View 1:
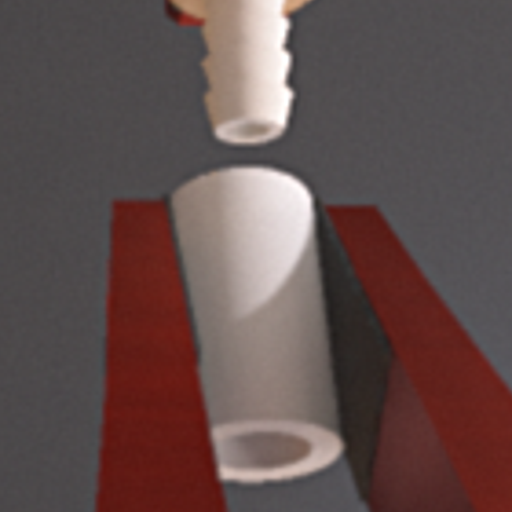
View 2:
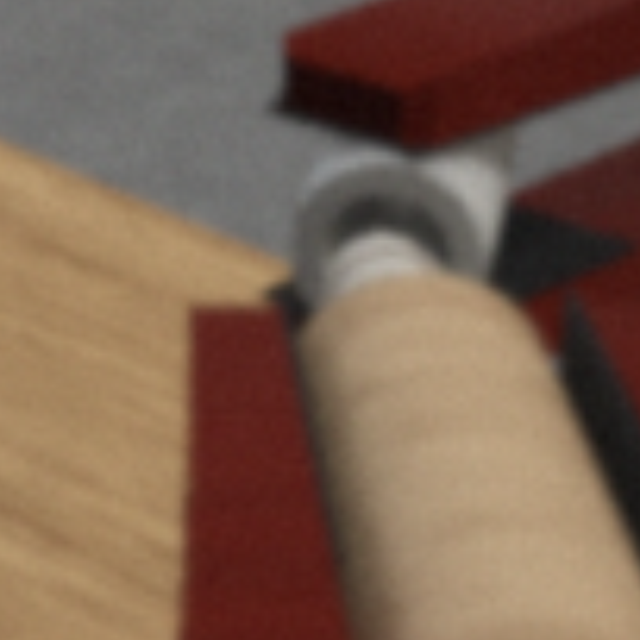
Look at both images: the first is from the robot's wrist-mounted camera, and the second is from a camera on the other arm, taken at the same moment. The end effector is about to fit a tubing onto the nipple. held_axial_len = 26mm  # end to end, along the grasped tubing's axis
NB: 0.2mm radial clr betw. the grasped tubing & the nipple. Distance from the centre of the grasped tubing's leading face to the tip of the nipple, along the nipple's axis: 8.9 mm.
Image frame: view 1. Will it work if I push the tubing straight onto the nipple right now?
No. Tilt the tubing's tail end 3° left and 15° farther from the camera, pivoting on its leading end. Shift the tubing 1.4 mm right and 2.0 mm farther from the camera. Then push it straight on.
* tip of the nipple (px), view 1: (248, 130)
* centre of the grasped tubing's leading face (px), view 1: (237, 206)
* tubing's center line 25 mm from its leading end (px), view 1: (258, 438)
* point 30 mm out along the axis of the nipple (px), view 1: (260, 417)
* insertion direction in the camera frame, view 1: [0.01, -0.96, 0.29]
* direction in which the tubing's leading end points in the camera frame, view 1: [0.01, -0.85, 0.53]
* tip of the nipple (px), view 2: (378, 283)
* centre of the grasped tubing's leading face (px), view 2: (385, 254)
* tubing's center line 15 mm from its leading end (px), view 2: (411, 181)
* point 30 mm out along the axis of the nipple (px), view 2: (332, 131)
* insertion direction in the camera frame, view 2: [0.00, 0.43, -0.90]
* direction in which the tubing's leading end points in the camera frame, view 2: [-0.26, 0.42, -0.87]
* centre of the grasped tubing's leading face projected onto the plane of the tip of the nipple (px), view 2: (402, 306)
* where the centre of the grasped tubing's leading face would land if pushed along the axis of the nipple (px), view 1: (234, 124)

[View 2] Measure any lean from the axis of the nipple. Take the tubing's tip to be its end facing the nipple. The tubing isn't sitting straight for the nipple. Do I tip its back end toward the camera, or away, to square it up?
Toward

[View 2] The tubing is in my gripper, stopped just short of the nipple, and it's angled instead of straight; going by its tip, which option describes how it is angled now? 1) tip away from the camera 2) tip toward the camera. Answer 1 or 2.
2

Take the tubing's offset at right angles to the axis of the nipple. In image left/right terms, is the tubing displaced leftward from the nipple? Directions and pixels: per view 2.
No

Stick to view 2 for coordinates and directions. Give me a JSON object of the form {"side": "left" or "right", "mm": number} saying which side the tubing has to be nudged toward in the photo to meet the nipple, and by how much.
{"side": "left", "mm": 1.0}
